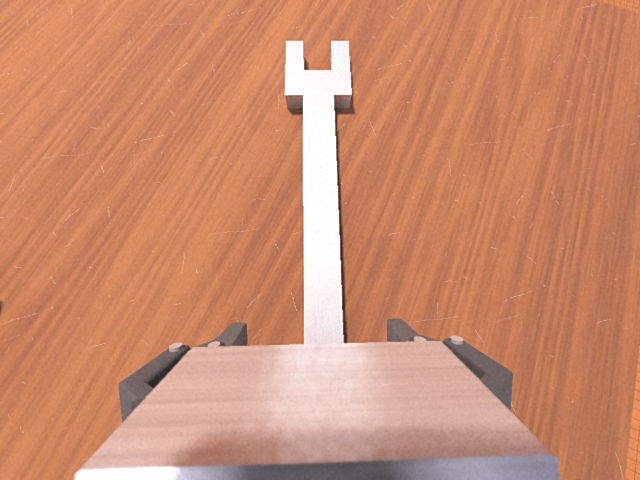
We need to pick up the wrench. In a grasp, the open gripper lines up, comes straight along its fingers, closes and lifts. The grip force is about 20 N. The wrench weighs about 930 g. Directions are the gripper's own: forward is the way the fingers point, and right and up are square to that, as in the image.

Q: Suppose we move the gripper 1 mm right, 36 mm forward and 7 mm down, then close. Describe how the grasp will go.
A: It swings in the fingers, since they grip too far from its center of mass.

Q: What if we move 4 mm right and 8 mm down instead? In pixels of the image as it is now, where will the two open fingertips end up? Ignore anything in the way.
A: [256, 347] and [395, 343]

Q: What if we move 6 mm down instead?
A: [247, 344] and [387, 340]

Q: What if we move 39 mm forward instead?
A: [263, 305] and [370, 302]
